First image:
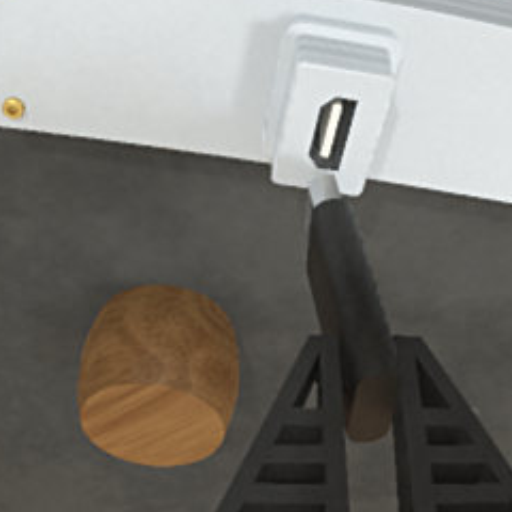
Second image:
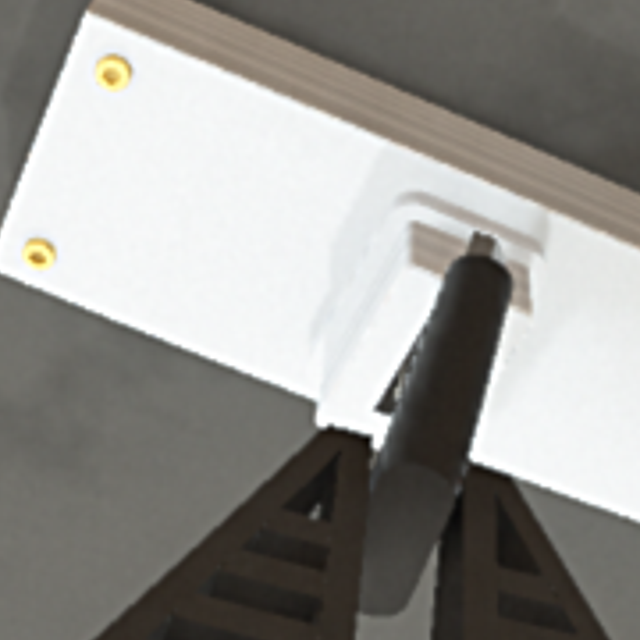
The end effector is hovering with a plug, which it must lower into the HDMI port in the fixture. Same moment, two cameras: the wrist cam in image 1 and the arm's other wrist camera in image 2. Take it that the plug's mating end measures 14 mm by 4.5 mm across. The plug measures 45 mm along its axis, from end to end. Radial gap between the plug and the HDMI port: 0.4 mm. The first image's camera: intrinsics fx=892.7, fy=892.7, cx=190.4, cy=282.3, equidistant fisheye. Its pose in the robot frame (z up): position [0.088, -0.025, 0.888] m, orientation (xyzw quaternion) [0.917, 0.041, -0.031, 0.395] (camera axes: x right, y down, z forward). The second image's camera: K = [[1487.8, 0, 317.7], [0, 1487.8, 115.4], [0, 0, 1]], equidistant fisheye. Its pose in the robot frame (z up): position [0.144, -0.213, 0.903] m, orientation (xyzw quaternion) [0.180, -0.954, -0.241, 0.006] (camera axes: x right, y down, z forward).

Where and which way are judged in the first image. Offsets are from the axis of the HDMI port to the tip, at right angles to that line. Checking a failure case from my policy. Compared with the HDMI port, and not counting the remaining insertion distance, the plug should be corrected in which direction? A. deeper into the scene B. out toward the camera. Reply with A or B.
B
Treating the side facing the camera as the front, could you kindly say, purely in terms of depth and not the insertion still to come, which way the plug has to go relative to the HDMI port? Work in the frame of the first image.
Toward the front
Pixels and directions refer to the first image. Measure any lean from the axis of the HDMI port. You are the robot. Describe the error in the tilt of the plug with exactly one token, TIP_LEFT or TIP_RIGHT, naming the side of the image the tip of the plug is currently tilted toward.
TIP_LEFT
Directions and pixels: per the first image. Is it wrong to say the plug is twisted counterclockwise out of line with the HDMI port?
No
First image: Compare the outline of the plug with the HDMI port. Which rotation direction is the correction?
Clockwise
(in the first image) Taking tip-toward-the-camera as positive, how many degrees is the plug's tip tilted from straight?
2 degrees
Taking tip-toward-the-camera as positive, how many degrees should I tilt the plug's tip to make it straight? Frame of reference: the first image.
-2 degrees
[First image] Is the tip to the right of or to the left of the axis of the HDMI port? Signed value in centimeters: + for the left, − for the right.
0.27
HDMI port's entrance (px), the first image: (331, 134)
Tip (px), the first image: (318, 202)
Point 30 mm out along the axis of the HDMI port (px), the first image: (336, 257)
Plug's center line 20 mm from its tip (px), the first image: (341, 284)
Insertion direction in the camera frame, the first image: [0.09, -0.72, 0.69]
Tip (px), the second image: (472, 287)
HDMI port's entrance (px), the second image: (422, 373)
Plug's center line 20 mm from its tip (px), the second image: (442, 386)
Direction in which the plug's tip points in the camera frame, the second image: [0.24, -0.39, 0.89]
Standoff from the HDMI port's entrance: 0.16 cm
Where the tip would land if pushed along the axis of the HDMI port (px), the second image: (472, 279)
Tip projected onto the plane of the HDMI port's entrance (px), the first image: (318, 196)
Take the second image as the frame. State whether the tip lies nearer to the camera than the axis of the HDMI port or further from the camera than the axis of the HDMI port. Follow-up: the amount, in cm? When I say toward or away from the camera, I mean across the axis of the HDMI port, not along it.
1.32 cm nearer
